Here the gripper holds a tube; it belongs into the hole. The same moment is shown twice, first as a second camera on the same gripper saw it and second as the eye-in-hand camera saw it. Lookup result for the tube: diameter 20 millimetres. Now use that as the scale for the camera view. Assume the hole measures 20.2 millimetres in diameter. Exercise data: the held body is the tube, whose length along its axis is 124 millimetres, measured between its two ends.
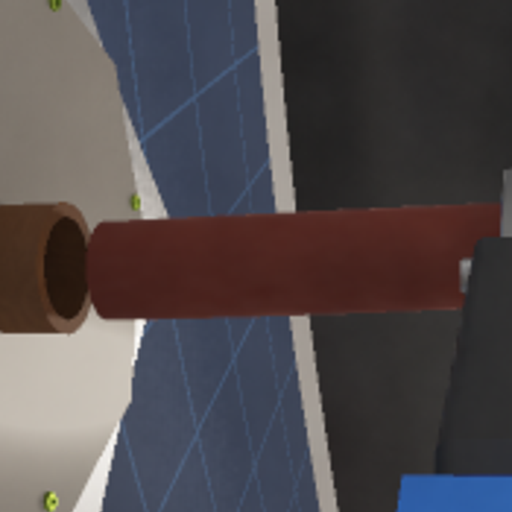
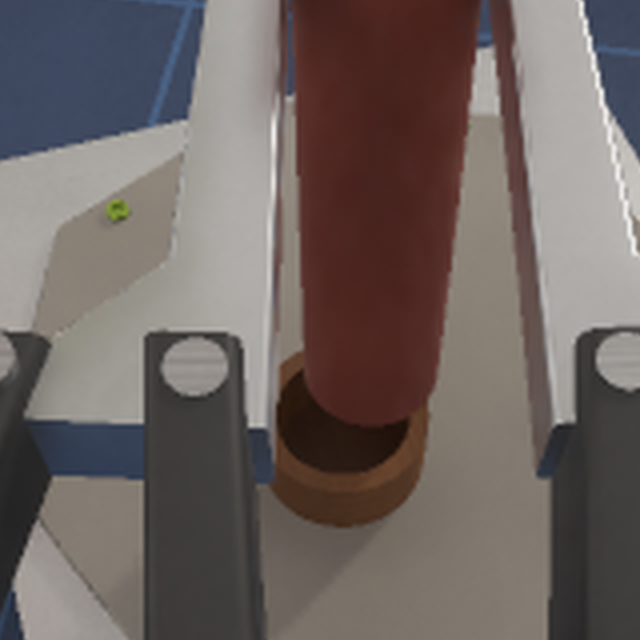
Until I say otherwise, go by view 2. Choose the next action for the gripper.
Tilt the tube's rear end 2.1° toward the viewer, pivoting on its tip. Shift the tube 4 mm to the left and 5 mm toward the viewer. Then slide it straight in.
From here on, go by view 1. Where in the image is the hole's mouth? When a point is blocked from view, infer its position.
(67, 268)
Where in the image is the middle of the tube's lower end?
(105, 271)
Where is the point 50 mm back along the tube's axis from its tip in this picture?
(347, 261)
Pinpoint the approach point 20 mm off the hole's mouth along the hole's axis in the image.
(159, 266)
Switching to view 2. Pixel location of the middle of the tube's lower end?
(371, 367)
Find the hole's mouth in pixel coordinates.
(343, 414)
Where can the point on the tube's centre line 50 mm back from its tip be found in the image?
(380, 156)
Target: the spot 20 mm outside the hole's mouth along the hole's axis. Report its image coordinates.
(343, 351)
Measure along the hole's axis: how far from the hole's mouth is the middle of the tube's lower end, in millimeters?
5 mm
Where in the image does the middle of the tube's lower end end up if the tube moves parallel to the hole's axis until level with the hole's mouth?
(370, 384)
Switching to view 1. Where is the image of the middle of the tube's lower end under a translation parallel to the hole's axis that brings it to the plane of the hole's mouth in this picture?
(82, 271)
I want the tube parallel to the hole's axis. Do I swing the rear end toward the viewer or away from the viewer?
toward
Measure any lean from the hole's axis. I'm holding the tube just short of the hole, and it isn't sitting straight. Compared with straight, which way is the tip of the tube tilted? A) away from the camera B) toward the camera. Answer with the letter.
B
